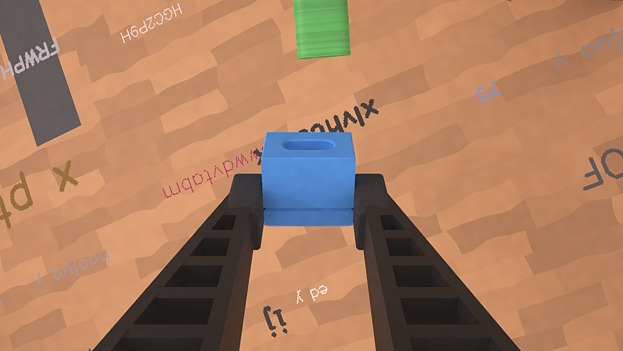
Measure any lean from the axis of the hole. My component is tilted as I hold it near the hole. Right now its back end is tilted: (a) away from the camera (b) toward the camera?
a
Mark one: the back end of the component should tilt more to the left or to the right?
right
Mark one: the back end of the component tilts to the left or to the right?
left
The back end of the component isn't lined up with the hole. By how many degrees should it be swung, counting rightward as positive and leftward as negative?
+4.5°
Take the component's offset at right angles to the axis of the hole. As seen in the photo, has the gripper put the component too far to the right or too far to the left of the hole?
It has put it too far to the right.
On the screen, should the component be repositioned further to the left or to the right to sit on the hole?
It should be repositioned further to the left.
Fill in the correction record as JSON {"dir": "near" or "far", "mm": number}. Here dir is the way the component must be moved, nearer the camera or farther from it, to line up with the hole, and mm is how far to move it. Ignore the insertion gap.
{"dir": "near", "mm": 2.3}
